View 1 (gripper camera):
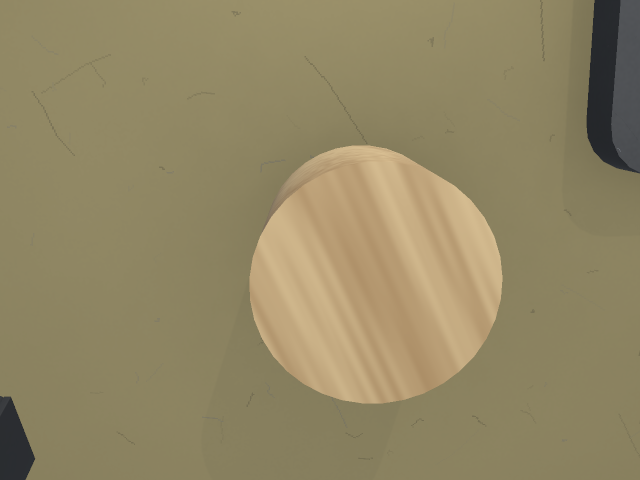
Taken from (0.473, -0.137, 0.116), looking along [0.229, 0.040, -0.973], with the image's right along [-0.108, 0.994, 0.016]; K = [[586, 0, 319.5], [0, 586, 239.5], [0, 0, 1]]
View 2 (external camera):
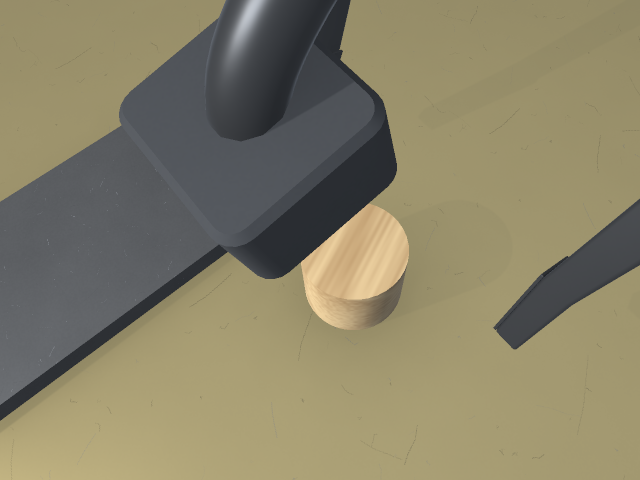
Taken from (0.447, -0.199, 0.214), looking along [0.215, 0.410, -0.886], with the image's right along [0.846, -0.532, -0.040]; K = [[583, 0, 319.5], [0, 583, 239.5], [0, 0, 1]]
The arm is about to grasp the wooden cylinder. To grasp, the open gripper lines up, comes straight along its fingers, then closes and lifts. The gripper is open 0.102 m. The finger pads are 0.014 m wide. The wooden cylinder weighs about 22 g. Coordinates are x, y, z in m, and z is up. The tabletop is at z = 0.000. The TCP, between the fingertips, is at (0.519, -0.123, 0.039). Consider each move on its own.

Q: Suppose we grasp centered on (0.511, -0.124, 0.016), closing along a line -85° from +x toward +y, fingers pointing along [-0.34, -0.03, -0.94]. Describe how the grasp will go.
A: It's held firmly, and lifts cleanly.

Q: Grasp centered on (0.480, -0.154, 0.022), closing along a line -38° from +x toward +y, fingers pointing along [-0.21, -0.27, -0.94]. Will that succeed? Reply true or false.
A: false

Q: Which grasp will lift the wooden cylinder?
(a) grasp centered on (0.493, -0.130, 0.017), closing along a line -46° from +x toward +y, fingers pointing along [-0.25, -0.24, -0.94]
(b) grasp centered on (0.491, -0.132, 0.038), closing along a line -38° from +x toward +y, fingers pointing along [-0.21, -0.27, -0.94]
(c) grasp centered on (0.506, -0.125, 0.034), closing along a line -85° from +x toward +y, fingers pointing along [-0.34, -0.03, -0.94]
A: (a)

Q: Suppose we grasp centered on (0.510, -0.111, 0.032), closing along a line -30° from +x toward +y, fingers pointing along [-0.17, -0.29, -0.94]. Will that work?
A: No

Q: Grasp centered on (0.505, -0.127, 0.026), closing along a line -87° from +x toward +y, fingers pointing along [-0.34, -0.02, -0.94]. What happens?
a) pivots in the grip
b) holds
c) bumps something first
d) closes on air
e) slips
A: b

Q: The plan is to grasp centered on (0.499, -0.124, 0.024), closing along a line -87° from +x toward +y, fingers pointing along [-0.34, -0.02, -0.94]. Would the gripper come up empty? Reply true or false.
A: false

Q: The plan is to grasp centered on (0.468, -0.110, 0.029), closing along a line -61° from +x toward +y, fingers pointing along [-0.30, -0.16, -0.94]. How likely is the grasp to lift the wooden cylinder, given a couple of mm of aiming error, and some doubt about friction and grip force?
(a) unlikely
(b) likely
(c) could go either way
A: a

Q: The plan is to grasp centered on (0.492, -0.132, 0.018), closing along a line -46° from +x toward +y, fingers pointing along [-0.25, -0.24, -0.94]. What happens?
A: It's held firmly, and lifts cleanly.

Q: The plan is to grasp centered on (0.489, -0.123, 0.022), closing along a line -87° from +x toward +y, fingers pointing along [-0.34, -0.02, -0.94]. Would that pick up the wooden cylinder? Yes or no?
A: Yes
